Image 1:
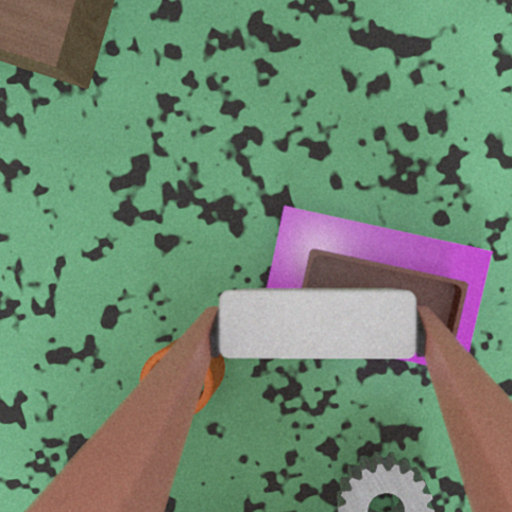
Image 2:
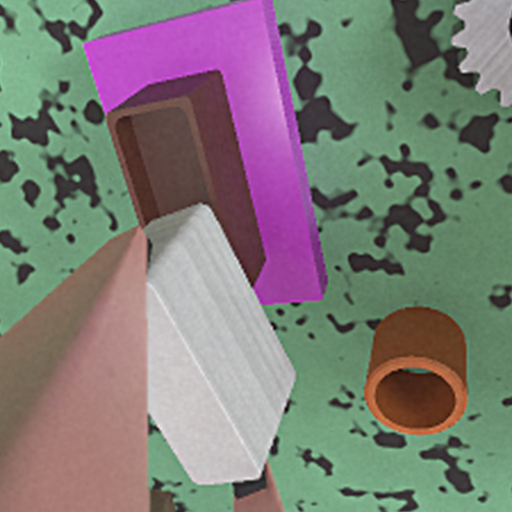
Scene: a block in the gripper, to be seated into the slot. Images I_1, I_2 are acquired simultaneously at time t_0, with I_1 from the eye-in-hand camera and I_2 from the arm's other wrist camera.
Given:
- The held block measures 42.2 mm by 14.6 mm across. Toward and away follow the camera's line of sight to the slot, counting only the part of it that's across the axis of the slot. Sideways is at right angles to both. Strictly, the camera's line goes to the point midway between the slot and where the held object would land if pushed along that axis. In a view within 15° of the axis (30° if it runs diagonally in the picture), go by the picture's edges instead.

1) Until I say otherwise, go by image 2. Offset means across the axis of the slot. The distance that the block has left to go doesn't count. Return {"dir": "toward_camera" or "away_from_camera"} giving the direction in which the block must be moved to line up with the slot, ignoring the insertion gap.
{"dir": "toward_camera"}
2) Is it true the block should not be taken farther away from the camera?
Yes
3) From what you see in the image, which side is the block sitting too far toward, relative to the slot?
The right
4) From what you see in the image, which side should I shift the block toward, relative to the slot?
The left
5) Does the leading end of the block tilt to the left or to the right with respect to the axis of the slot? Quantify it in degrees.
right, 0.7°
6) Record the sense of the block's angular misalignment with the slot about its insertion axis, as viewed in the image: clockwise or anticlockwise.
anticlockwise
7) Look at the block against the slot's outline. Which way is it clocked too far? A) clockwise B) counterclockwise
B
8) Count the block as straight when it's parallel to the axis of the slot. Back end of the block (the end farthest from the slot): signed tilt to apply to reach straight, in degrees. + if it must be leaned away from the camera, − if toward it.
-3.4°
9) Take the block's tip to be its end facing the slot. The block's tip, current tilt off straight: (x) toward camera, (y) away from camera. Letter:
x
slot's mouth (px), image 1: (382, 296)
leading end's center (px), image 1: (319, 315)
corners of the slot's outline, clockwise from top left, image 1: (314, 253), (463, 285), (451, 338), (302, 306)
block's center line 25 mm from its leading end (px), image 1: (317, 323)
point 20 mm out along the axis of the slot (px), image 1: (392, 303)
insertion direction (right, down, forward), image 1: [0.00, -0.05, 1.00]
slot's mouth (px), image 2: (177, 216)
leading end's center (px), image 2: (224, 303)
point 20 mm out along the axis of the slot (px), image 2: (141, 261)
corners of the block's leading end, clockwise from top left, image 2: (144, 223), (207, 200), (299, 379), (238, 391)
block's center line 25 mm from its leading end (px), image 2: (179, 382)
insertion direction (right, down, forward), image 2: [0.30, -0.50, 0.81]
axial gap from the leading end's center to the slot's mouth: 8 mm
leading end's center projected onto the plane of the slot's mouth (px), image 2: (234, 283)
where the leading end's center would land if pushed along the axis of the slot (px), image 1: (319, 311)
